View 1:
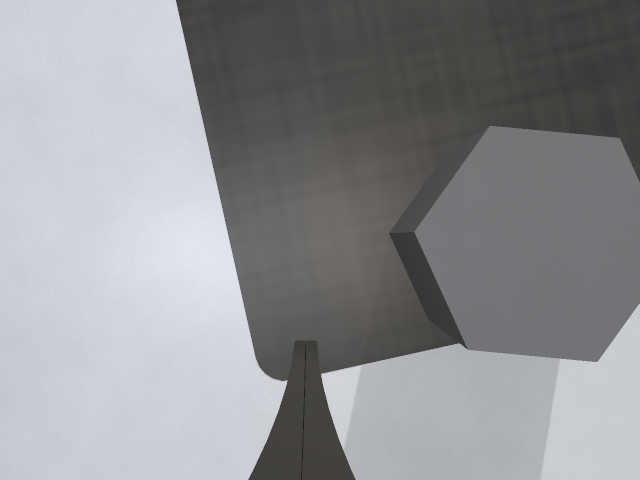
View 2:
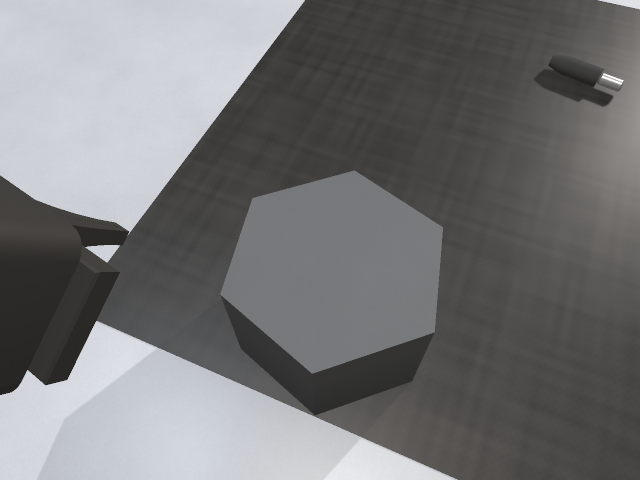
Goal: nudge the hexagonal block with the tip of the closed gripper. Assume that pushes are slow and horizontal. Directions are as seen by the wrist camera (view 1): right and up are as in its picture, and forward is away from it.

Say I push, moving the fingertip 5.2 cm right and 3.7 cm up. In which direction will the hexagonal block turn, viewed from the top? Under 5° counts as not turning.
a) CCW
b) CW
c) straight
b

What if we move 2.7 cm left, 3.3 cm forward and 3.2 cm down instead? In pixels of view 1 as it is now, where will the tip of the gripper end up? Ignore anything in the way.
[234, 412]

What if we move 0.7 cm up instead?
[306, 320]

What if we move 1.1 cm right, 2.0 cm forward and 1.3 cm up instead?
[343, 290]

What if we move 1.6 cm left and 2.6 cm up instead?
[247, 252]
